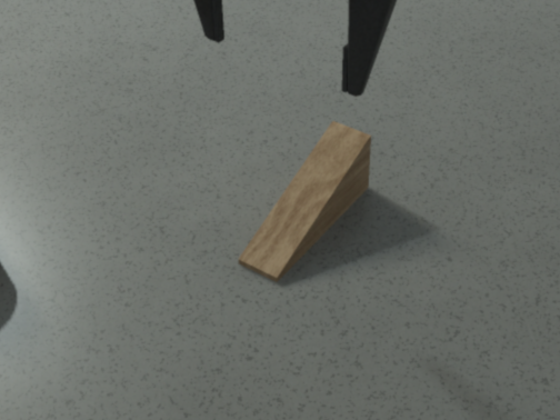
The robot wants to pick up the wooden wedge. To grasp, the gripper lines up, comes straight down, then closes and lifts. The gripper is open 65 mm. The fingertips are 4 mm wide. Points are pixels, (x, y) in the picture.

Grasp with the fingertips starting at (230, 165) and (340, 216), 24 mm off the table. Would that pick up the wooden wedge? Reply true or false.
false
